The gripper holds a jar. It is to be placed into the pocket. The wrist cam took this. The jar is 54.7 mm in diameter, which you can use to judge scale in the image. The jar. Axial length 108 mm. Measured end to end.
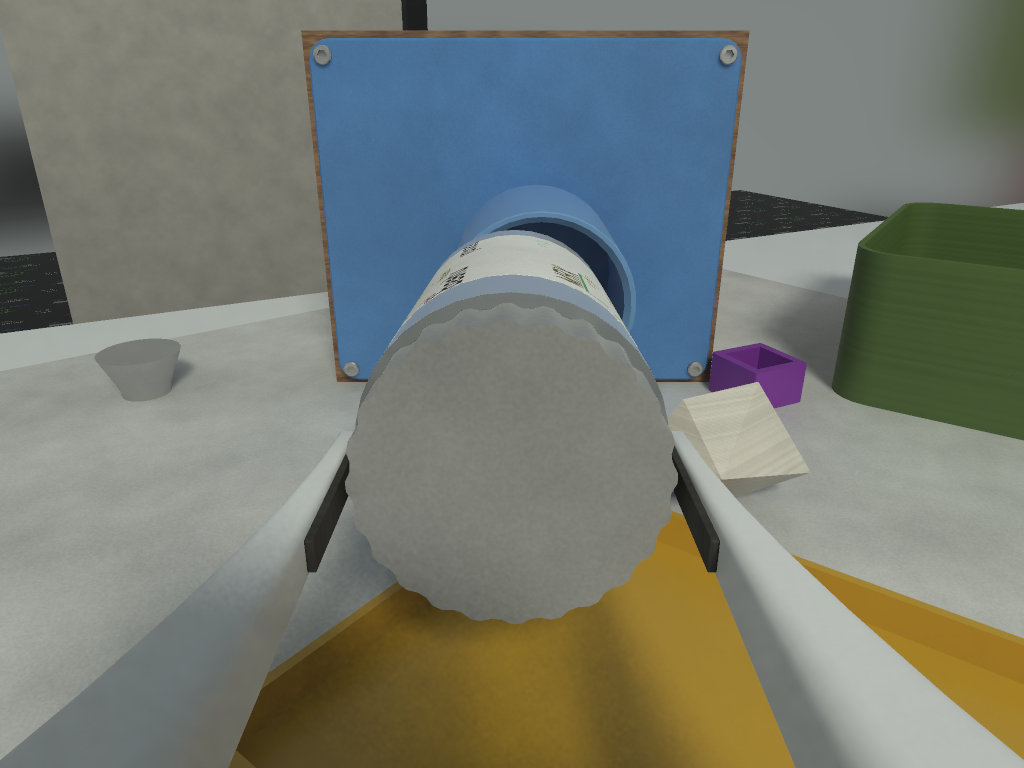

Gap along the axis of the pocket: 23.6 mm
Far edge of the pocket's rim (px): (544, 386)
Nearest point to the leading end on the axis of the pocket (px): (543, 332)
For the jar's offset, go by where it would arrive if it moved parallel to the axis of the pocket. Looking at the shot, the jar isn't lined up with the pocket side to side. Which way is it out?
Left
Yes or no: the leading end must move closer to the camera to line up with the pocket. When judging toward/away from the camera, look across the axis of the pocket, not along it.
No
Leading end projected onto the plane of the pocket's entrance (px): (514, 299)
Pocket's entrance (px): (540, 308)
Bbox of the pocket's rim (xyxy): [456, 224, 624, 385]
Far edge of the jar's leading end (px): (520, 402)
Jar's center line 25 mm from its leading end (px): (514, 344)
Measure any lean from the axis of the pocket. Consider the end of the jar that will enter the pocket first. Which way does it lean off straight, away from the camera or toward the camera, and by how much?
Away from the camera, 5°
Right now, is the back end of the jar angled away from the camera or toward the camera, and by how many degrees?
Toward the camera, 5 degrees
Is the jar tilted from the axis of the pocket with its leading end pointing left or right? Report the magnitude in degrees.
0°
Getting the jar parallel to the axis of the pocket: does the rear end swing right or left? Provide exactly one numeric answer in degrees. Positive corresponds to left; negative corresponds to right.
0
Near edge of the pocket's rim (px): (535, 223)
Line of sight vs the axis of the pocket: 17°
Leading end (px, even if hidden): (514, 322)
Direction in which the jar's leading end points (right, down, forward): [0.01, -0.31, 0.95]
